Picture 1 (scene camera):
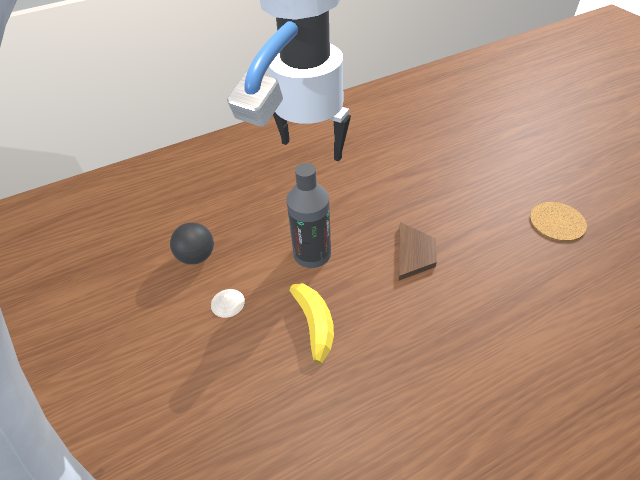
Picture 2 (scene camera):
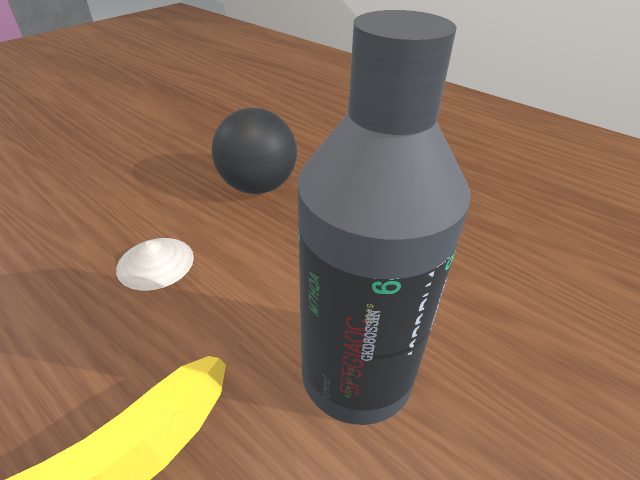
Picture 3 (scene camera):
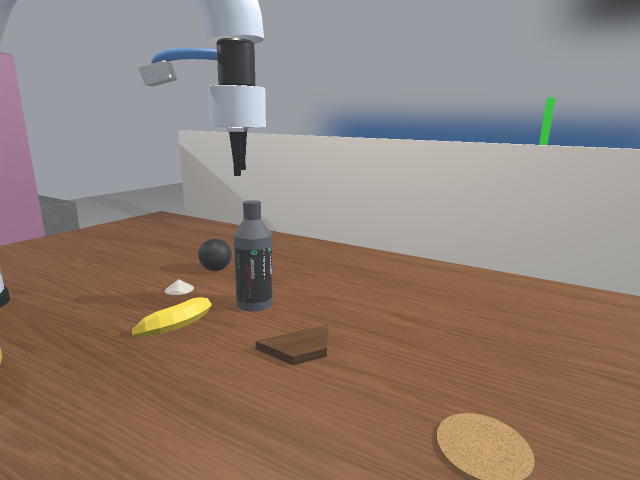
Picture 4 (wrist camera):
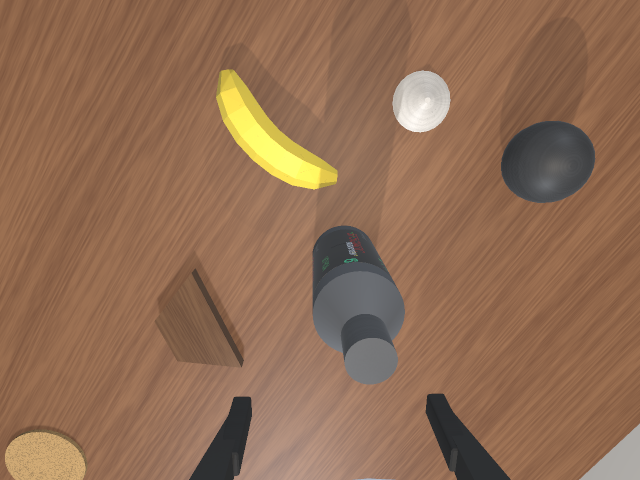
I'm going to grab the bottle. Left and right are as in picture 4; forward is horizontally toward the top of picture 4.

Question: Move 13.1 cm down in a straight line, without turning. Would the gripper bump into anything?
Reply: Yes.
